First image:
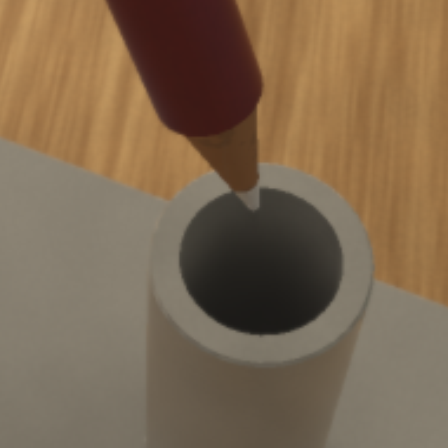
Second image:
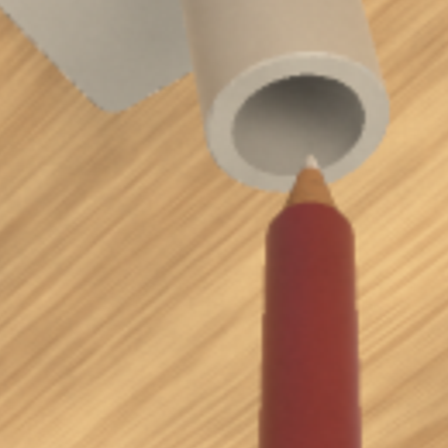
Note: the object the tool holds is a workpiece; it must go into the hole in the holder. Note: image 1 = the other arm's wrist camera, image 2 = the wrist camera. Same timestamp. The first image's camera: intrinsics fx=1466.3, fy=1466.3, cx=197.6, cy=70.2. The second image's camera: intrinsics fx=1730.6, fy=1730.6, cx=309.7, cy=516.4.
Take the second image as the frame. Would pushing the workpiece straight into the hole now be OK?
Not yet. Swing the workpiece's tail end 7° right and 16° away from the camera, pivoting on its leading end. Then push it straight in.
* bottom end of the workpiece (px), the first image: (254, 206)
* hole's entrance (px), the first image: (261, 259)
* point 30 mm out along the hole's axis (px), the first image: (284, 110)
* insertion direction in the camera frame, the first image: [-0.03, 0.56, 0.83]
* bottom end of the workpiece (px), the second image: (310, 158)
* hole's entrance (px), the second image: (298, 126)
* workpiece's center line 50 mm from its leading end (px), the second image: (310, 396)
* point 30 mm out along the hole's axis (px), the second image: (337, 298)
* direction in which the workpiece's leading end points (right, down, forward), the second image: [0.00, -0.66, 0.75]
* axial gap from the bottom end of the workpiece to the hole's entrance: 8.3 mm
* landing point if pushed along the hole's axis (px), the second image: (299, 113)
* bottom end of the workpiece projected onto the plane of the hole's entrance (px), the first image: (249, 242)
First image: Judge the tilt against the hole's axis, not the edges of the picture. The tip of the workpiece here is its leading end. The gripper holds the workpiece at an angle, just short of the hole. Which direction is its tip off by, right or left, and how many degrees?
Right, 17 degrees
